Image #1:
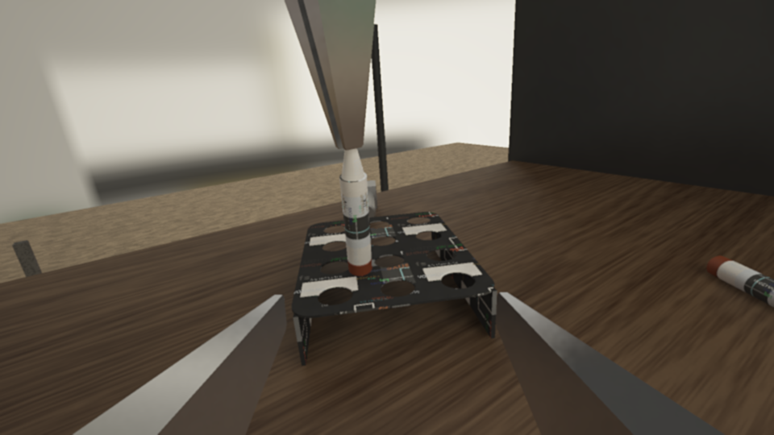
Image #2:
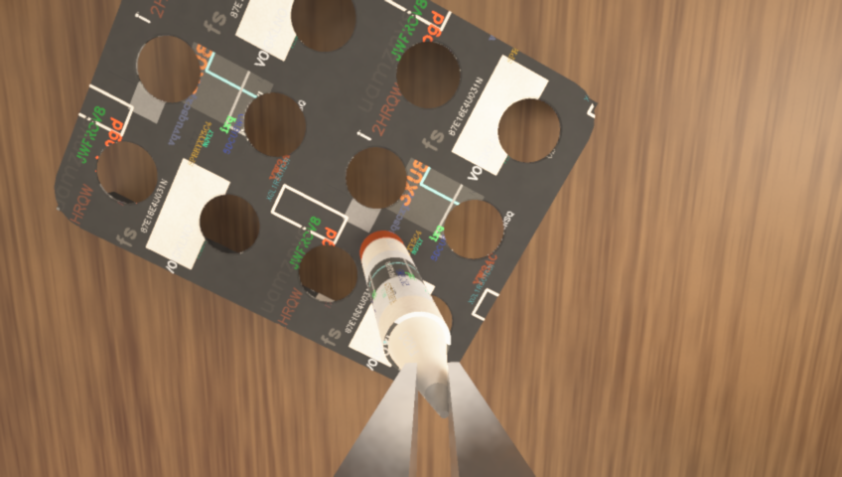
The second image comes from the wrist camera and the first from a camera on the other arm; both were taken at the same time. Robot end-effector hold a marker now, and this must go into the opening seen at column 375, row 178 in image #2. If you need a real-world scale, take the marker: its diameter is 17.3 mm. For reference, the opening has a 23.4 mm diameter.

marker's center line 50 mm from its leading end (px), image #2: [401, 302]
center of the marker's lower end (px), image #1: [360, 269]
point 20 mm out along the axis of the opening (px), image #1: [387, 236]
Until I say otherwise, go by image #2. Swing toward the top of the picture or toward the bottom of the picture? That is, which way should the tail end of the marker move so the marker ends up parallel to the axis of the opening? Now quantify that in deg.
up, 5.2 degrees
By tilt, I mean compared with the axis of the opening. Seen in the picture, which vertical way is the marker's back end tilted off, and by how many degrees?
Down, 5.2°
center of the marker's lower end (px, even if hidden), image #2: [382, 251]
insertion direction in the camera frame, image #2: [0.00, -0.22, 0.98]
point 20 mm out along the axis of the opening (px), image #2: [370, 183]
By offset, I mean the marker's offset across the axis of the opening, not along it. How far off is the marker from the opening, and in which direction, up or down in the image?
27.6 mm down
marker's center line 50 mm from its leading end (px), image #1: [355, 211]
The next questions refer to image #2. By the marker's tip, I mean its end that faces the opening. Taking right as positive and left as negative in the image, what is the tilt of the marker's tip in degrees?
-11.4°
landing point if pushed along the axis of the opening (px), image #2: [382, 250]
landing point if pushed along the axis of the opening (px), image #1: [360, 272]
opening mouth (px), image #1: [389, 260]
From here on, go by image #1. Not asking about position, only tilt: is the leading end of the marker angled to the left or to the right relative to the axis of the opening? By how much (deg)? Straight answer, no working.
left, 1.5 degrees
